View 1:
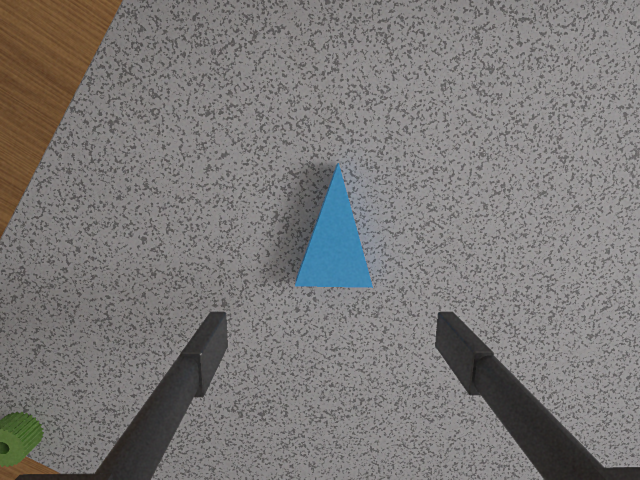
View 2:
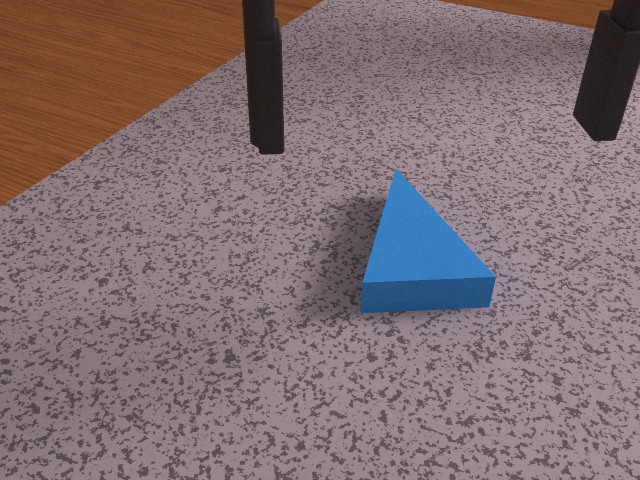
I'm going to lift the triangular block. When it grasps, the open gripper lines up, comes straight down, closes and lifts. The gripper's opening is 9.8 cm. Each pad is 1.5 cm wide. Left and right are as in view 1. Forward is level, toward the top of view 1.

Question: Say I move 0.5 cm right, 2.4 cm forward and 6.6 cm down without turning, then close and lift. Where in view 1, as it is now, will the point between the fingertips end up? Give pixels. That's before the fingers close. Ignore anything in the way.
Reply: [334, 248]

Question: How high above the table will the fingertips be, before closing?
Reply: 1.2 cm

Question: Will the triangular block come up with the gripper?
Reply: Yes

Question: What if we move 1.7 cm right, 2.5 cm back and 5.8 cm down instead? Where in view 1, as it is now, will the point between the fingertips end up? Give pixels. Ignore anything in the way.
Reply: [352, 323]

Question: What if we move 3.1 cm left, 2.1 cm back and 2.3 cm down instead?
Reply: [272, 347]

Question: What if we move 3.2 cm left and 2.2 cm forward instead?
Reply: [263, 285]

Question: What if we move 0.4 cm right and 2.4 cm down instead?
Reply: [337, 308]

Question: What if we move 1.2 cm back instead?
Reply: [332, 353]

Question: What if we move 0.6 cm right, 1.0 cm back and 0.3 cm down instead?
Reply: [343, 345]

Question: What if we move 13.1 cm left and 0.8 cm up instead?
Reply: [34, 341]

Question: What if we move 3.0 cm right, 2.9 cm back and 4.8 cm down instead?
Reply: [374, 336]
